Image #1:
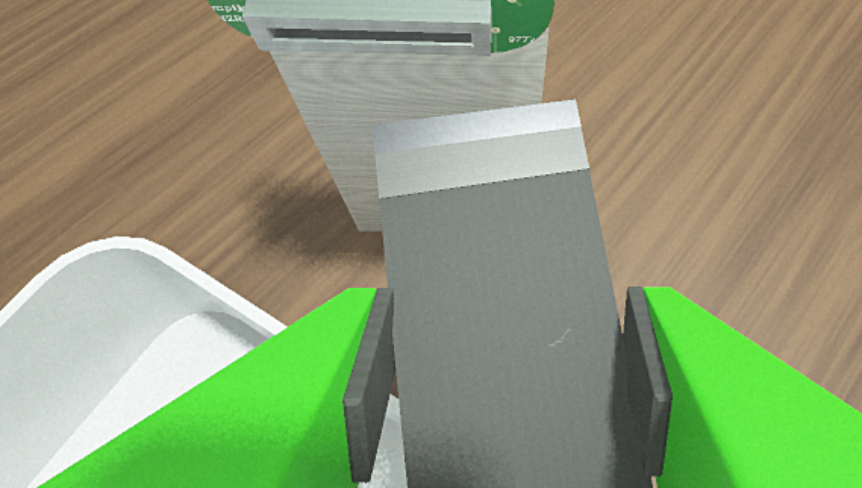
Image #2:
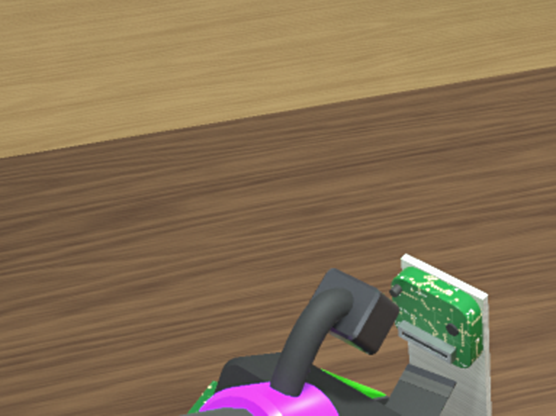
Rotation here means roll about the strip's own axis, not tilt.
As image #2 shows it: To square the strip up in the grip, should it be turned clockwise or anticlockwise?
anticlockwise
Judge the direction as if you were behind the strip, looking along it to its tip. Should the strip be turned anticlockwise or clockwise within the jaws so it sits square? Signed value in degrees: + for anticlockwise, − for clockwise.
3
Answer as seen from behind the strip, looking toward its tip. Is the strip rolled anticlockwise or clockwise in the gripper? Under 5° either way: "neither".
neither
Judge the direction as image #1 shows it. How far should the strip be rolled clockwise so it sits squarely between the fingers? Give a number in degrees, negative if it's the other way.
-3
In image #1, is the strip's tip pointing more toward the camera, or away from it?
away
